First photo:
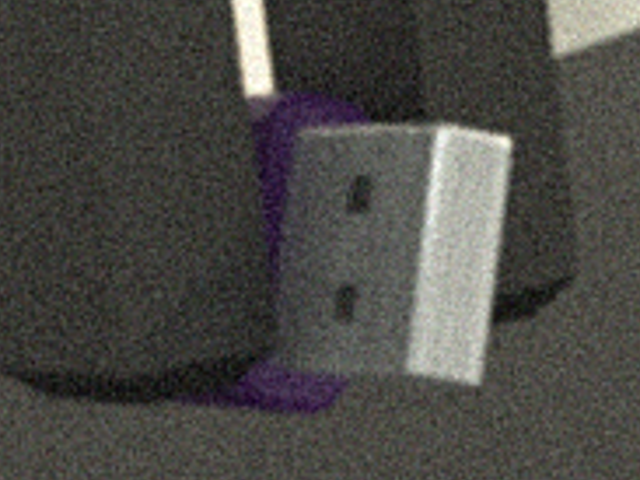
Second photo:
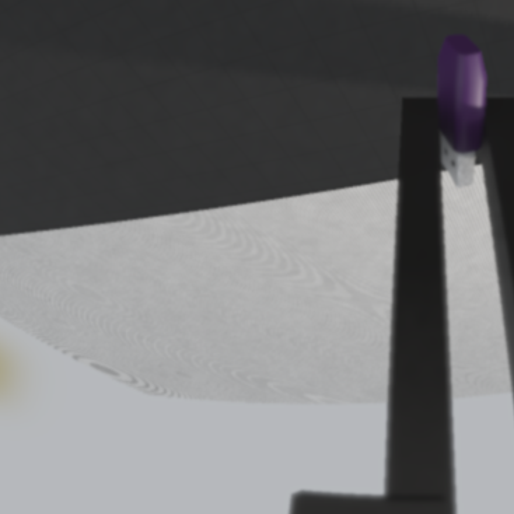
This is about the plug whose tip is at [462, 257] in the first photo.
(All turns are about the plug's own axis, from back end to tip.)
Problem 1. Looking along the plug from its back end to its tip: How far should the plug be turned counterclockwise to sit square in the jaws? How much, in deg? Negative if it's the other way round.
-18

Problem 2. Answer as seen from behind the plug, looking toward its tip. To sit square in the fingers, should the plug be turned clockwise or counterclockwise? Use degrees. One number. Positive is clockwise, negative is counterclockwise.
18
